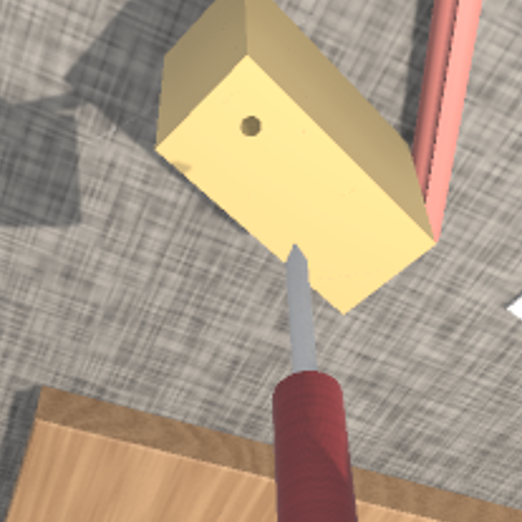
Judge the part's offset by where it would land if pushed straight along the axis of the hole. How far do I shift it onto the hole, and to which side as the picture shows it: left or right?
5.2 mm to the left

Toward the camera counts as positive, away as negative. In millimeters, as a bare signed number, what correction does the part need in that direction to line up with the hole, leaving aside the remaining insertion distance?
4.0

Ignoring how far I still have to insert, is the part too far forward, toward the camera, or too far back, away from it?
It's too far back.
